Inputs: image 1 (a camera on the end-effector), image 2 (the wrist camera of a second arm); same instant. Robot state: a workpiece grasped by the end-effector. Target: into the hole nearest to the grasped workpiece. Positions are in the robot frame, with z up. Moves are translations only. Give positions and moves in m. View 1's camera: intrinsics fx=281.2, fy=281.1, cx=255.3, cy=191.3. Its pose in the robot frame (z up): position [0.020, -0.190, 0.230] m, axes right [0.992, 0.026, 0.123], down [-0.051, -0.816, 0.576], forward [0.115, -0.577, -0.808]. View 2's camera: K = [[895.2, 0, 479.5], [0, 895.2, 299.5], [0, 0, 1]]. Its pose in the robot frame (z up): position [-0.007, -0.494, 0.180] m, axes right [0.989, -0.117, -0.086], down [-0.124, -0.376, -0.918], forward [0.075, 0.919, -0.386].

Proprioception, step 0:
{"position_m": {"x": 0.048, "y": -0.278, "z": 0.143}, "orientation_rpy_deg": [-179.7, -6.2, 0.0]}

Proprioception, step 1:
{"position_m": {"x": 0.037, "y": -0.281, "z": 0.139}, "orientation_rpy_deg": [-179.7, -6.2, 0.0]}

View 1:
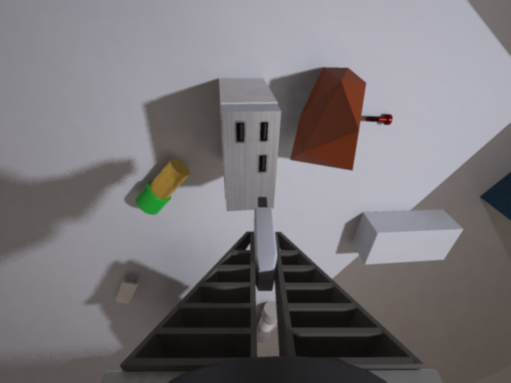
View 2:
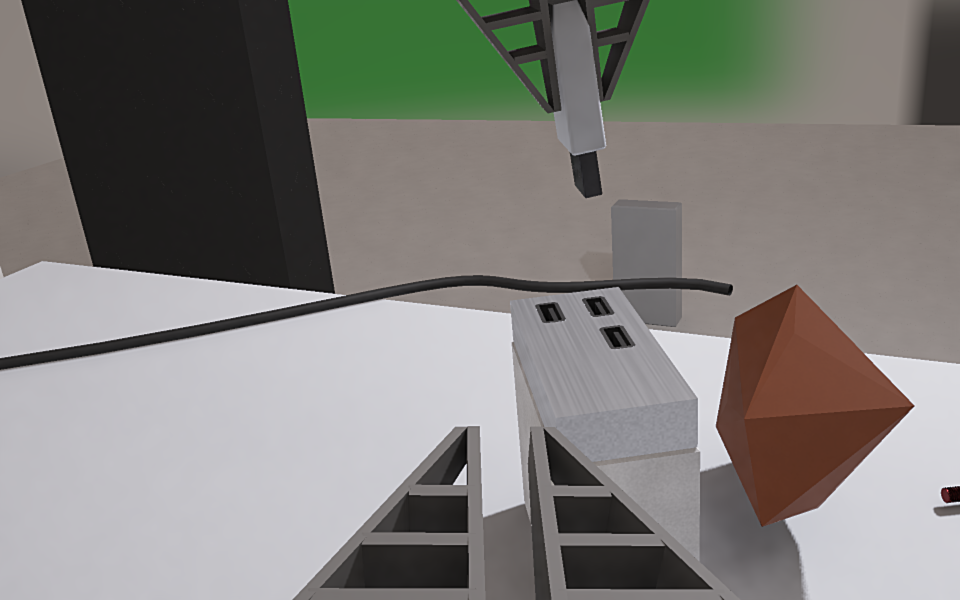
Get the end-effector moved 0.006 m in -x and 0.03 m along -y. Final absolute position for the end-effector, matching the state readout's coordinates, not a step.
{"x": 0.031, "y": -0.311, "z": 0.139}

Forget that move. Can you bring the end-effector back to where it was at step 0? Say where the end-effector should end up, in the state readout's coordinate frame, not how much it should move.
{"x": 0.048, "y": -0.278, "z": 0.143}
